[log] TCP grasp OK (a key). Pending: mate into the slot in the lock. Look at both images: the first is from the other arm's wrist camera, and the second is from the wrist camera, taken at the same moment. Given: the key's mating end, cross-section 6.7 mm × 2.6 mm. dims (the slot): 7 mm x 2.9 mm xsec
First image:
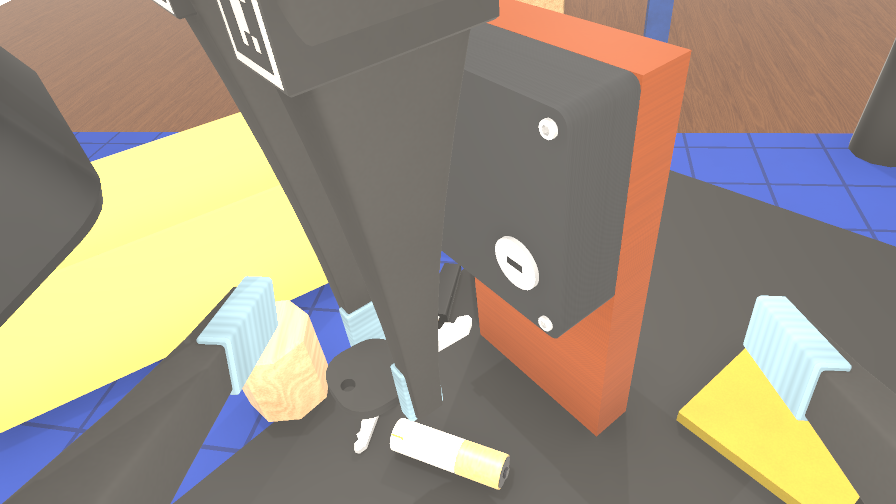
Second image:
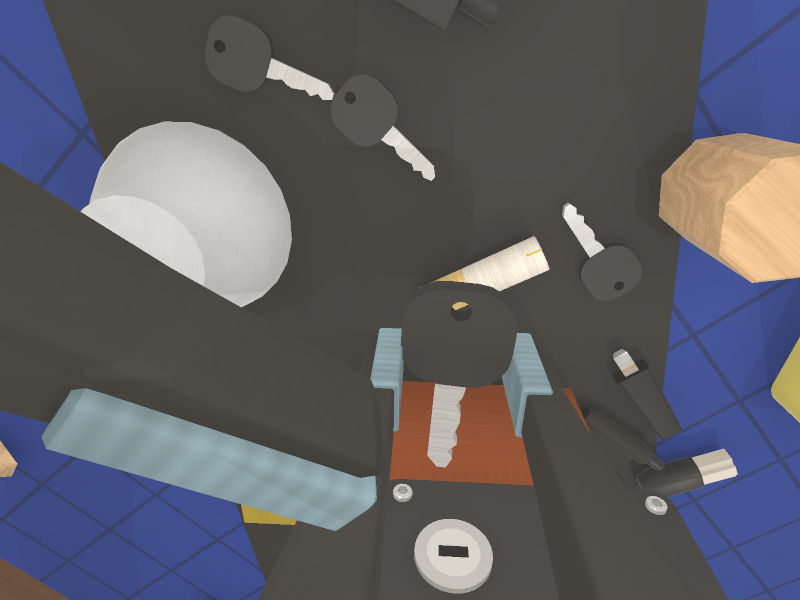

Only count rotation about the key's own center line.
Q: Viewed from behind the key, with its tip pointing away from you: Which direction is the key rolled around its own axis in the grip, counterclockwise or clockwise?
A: Clockwise
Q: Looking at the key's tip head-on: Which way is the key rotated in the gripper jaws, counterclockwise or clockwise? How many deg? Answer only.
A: Counterclockwise, 4 degrees
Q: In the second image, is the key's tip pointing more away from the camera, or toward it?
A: Away
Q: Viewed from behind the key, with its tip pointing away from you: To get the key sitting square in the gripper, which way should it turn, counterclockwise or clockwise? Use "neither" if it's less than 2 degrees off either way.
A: Counterclockwise
